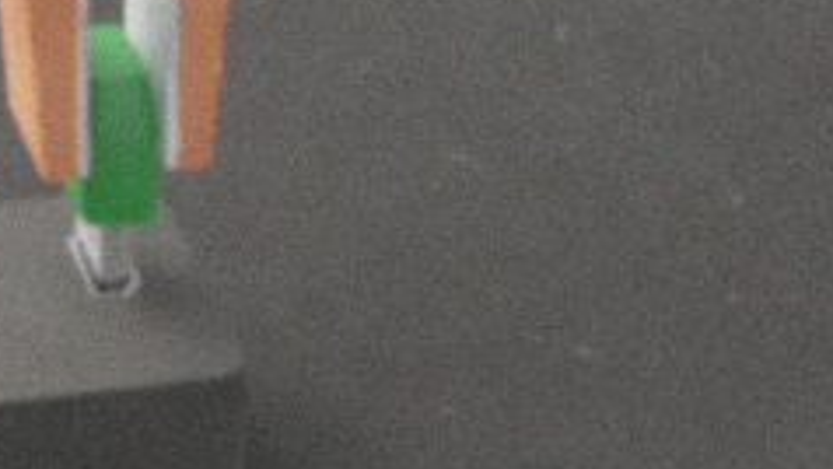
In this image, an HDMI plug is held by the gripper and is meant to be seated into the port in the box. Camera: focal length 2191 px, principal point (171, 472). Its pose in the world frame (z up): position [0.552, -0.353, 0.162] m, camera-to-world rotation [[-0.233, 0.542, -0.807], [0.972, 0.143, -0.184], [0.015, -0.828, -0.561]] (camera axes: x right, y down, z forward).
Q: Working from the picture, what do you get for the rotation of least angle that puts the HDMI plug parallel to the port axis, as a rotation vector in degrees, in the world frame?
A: [0, 0, 0]

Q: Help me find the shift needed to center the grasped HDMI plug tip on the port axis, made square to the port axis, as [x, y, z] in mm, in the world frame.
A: [-2.4, -0.7, 0.0]

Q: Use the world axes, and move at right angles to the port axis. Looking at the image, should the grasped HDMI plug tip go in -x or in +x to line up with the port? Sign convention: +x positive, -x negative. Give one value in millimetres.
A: -2.4

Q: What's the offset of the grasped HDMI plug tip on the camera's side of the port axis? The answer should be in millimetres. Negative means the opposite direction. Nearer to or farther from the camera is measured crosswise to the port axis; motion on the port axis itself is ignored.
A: +2.5

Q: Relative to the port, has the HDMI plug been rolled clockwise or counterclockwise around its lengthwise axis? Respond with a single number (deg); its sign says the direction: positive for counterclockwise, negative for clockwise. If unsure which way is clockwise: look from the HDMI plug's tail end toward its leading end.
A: 0.0

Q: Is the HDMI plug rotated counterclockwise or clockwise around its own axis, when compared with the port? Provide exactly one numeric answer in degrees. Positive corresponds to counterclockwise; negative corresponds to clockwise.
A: 0.0
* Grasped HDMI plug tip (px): (105, 257)
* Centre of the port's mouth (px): (105, 265)
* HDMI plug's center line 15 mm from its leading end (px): (105, 148)
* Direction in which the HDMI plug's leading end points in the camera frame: [-0.02, 0.83, 0.56]
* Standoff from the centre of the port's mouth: 2.5 mm
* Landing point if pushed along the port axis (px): (105, 274)
